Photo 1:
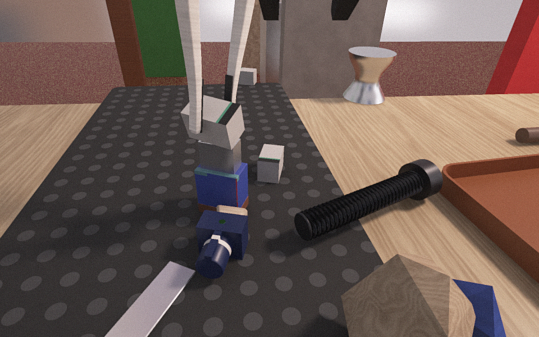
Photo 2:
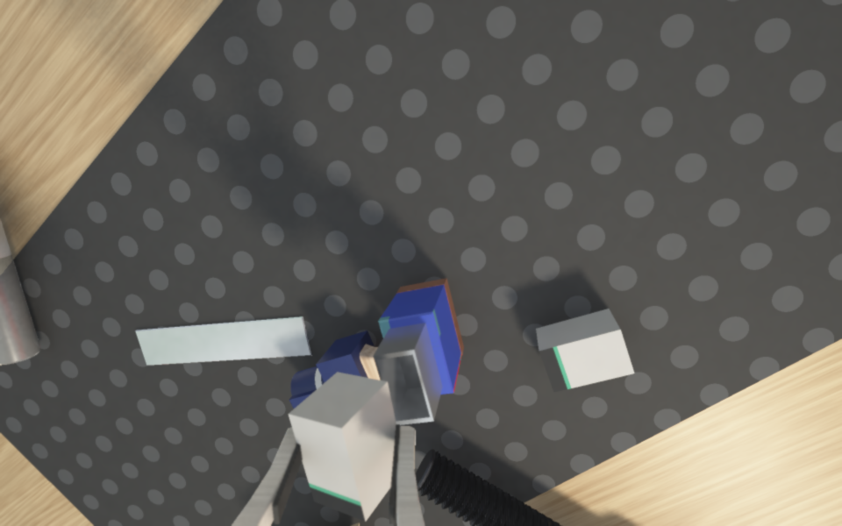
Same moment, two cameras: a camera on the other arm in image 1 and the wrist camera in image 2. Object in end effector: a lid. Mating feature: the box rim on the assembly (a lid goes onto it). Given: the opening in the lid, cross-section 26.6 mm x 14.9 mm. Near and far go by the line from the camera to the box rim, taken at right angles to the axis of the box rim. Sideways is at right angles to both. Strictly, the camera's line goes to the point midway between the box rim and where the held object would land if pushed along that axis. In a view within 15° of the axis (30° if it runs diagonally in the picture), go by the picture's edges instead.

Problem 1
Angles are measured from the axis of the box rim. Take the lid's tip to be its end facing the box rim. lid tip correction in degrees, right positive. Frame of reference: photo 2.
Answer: -15
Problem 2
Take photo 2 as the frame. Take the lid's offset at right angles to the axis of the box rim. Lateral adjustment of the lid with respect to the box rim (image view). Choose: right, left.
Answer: Right
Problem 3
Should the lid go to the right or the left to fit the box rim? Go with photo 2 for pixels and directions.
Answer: It should go to the right.
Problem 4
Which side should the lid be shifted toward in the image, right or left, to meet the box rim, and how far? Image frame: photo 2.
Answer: Right, 5.3 mm
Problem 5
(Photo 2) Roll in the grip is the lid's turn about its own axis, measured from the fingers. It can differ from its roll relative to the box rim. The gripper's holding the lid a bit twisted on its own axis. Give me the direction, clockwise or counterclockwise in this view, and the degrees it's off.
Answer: Counterclockwise, 10°
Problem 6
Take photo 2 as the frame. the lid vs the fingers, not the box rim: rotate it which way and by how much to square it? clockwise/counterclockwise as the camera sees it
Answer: clockwise, 10°
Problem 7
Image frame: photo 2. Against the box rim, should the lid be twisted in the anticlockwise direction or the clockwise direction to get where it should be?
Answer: anticlockwise
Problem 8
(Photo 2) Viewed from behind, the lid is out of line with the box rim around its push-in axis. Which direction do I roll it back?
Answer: Counterclockwise
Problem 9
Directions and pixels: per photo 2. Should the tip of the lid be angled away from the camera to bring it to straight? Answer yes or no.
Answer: yes
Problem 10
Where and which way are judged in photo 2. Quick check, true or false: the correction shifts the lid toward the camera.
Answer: True
